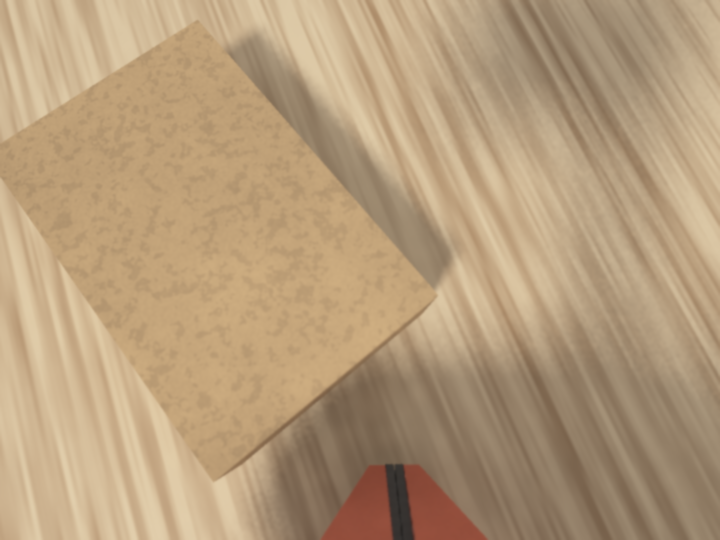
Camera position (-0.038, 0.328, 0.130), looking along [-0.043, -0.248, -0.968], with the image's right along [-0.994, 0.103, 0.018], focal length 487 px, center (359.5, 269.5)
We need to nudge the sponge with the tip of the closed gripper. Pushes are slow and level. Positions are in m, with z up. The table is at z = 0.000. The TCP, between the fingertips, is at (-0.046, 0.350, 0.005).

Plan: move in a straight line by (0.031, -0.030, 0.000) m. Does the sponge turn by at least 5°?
Yes.
